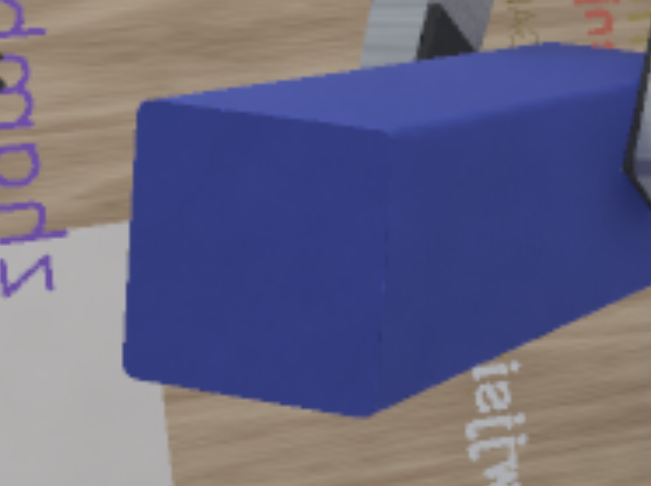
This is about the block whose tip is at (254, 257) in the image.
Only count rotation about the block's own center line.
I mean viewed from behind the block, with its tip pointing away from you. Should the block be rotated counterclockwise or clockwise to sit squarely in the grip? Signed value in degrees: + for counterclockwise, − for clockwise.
-6
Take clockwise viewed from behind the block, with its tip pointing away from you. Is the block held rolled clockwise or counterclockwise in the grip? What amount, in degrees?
counterclockwise, 6°
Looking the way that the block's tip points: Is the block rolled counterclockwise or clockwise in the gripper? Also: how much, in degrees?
counterclockwise, 6°
